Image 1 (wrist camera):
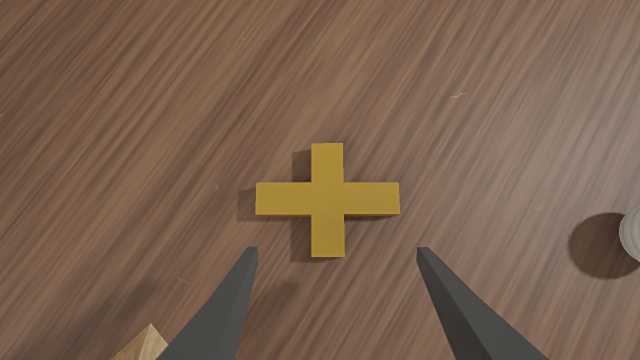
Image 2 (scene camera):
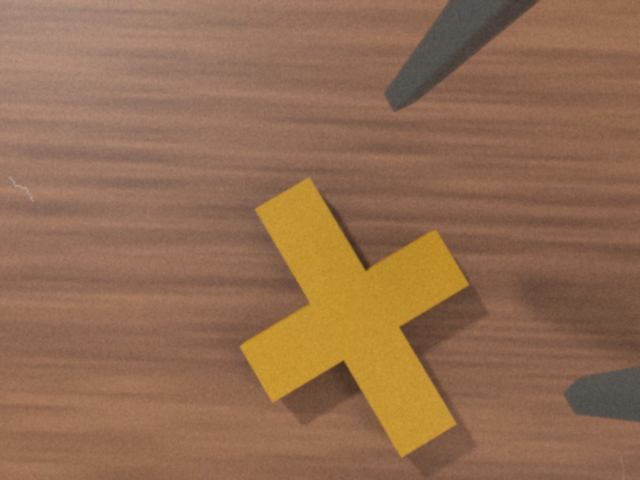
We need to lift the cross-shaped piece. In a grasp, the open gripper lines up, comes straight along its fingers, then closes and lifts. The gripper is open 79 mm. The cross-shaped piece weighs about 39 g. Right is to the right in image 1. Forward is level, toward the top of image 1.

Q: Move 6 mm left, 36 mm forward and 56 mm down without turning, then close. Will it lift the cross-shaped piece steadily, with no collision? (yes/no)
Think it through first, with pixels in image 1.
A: Open fingertips: (264, 199) and (382, 199)
Their height above the table: 9 mm
Way in: a finger hits the cross-shaped piece at (384, 208).
Answer: no
